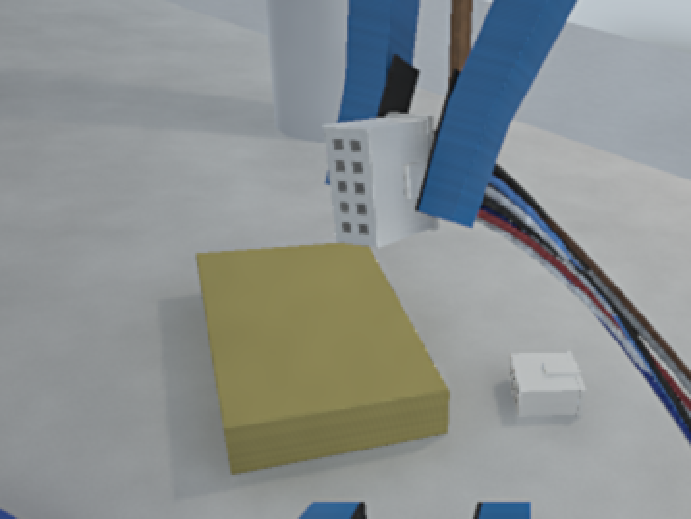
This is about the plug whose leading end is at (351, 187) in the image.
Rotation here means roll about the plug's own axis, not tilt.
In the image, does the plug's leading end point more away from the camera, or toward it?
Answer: Toward
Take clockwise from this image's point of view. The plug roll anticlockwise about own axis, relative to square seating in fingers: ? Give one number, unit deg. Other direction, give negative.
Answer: 9
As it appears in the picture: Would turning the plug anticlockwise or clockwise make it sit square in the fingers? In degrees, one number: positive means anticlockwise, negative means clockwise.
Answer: -9
